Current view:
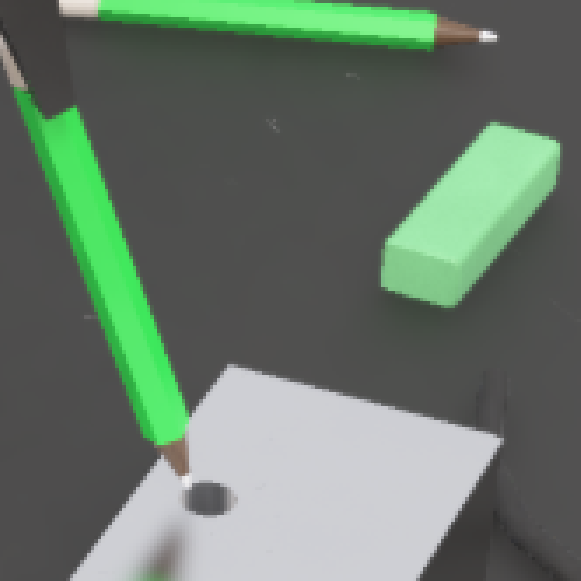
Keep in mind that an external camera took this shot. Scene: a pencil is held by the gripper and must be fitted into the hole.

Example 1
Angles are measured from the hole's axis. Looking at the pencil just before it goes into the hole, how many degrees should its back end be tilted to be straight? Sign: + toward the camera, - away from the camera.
-9°

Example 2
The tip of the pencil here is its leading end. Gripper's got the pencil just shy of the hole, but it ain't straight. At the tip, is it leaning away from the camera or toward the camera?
Away

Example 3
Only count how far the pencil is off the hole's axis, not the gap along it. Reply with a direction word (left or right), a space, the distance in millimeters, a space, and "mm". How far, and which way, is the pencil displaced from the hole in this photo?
left 3.2 mm

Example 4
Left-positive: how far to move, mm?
-3.2 mm

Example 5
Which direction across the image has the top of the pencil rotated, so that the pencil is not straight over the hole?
Left

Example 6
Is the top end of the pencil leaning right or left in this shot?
Left.
